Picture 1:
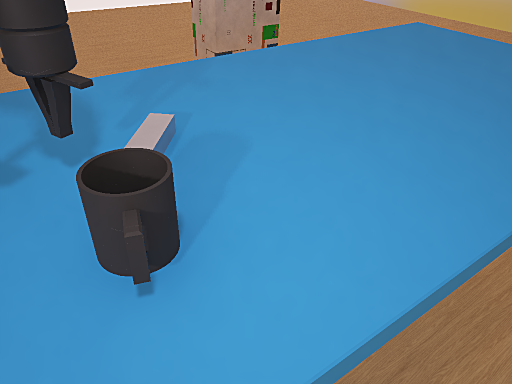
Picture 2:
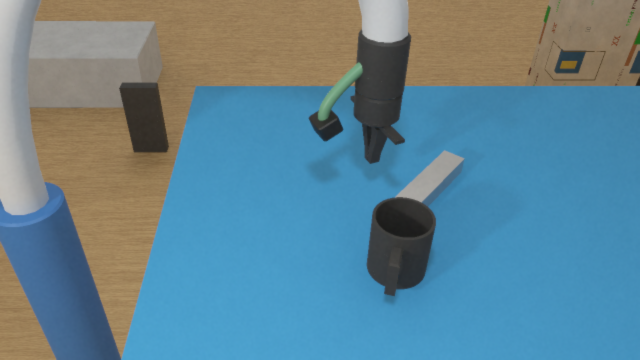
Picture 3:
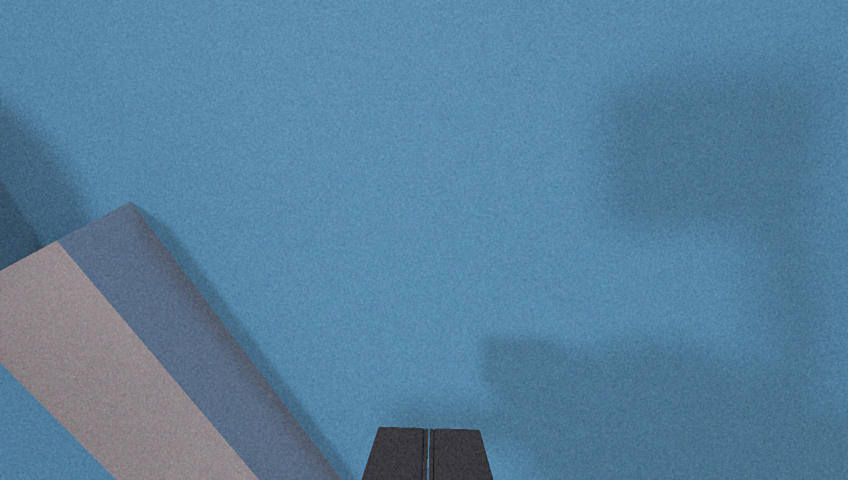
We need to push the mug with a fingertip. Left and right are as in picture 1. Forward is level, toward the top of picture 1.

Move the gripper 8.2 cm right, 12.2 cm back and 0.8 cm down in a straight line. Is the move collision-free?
No
